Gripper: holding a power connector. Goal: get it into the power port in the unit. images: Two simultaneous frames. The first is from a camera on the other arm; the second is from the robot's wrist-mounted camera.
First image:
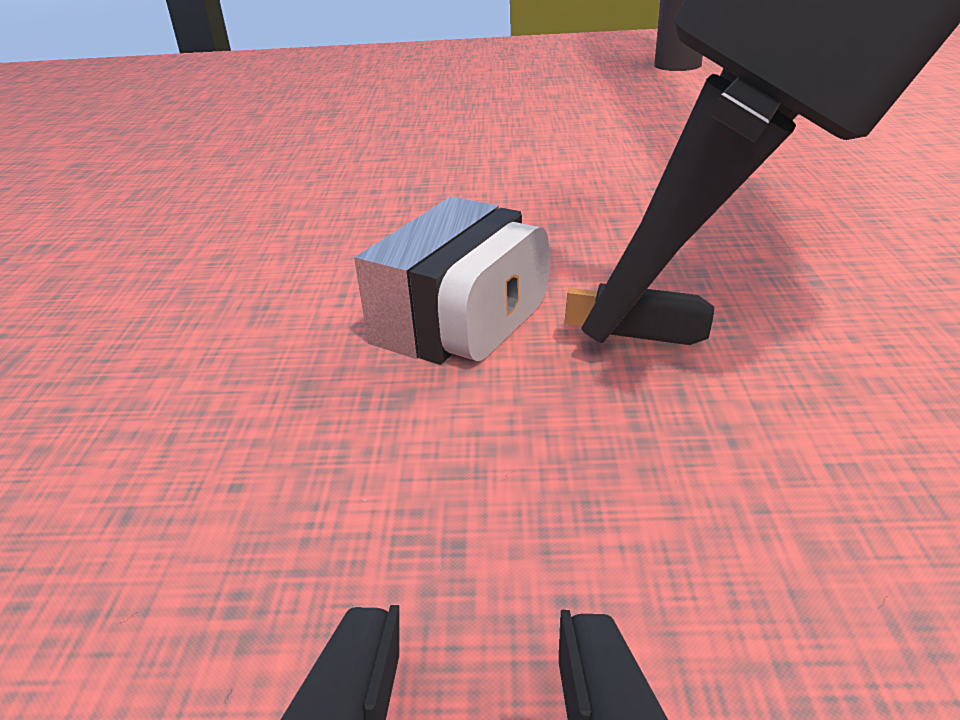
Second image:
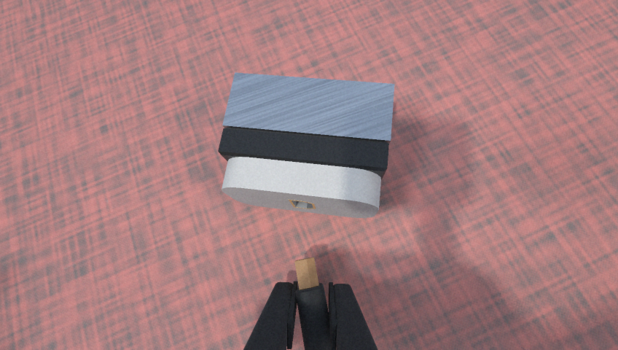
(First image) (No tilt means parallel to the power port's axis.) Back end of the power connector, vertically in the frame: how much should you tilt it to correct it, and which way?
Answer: 7°, down

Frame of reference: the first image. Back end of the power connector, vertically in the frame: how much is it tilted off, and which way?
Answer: 7°, up

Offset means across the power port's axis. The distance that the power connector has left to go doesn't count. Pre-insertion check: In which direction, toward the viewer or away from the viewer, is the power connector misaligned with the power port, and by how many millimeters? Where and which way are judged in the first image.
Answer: Away from the viewer, 3.6 mm

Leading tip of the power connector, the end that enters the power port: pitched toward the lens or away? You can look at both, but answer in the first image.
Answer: Toward the lens
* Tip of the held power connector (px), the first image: (567, 304)
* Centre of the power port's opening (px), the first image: (512, 293)
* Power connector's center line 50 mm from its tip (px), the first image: (706, 321)
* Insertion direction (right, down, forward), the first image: [-0.85, -0.26, 0.46]
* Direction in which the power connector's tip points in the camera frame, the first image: [-0.97, -0.14, 0.19]
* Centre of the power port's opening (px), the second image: (303, 204)
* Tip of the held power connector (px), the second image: (304, 258)
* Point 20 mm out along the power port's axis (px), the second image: (295, 254)
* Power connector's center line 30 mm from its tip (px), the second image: (318, 340)
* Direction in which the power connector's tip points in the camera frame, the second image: [-0.18, -0.95, 0.24]
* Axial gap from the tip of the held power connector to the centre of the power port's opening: 2.11 cm
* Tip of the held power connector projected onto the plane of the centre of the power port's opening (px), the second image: (311, 206)
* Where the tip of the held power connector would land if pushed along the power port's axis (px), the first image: (517, 291)

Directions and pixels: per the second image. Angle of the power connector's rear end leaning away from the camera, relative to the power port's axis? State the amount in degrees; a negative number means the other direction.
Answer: +1
